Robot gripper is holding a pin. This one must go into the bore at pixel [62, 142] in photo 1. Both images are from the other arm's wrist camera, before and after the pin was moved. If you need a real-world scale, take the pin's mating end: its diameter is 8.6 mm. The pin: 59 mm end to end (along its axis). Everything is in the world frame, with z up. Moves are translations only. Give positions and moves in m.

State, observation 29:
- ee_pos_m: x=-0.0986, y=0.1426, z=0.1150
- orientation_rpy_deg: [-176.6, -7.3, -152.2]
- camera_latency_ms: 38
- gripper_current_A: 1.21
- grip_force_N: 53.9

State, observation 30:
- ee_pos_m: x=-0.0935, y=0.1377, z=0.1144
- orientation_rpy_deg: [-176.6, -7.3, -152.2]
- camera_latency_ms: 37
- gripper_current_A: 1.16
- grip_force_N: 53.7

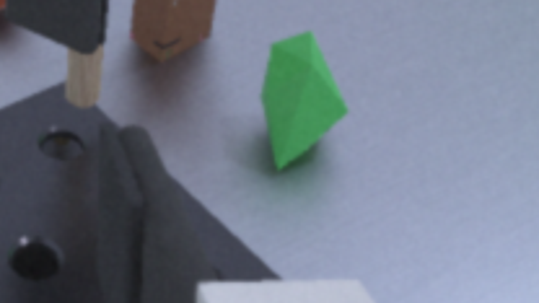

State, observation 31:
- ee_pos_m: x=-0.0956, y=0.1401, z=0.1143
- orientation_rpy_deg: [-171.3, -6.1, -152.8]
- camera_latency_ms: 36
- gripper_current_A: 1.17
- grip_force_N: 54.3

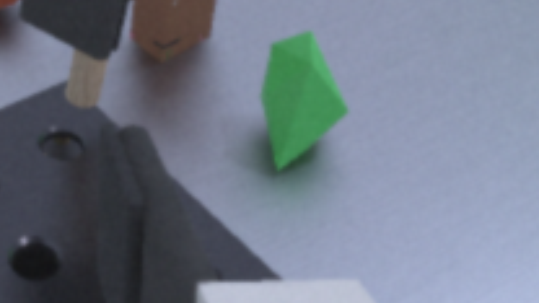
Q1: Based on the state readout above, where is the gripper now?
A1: x=-0.0956, y=0.1401, z=0.1143
